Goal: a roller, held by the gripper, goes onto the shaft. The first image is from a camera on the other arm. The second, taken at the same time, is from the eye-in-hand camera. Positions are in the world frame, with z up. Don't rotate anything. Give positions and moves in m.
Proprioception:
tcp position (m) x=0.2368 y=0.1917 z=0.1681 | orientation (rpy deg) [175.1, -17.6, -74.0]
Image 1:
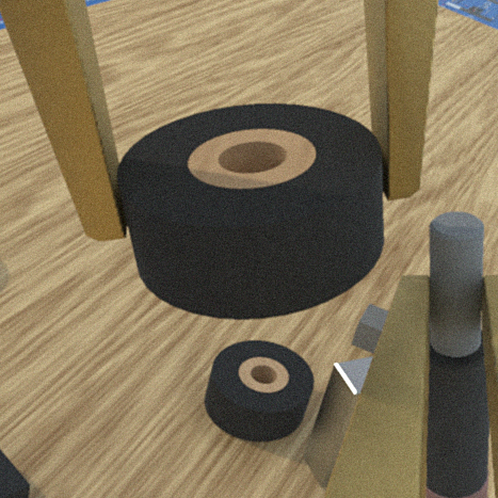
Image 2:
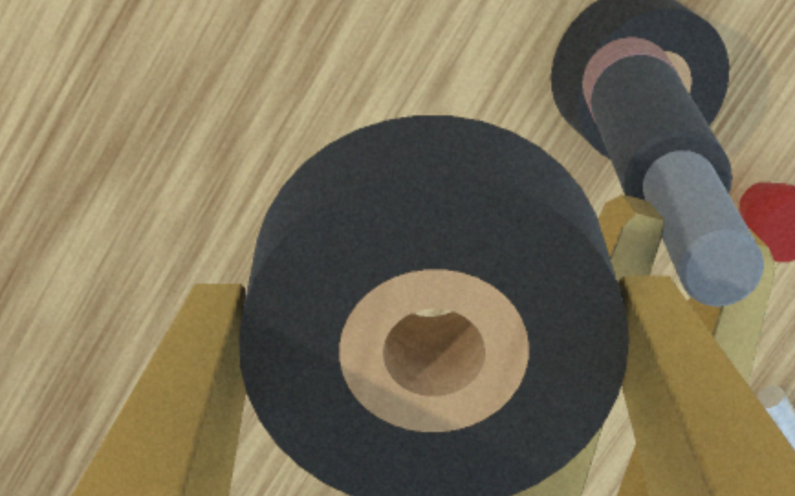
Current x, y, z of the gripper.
x=0.2368 y=0.1917 z=0.1681
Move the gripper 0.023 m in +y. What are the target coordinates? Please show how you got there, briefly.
Now at x=0.2368 y=0.1917 z=0.1681
Move by x=0.0000 y=0.0230 z=0.0000
x: 0.2368 + 0.0000 = 0.2368
y: 0.1917 + 0.0230 = 0.2147
z: 0.1681 + 0.0000 = 0.1681
So: x=0.2368 y=0.2147 z=0.1681
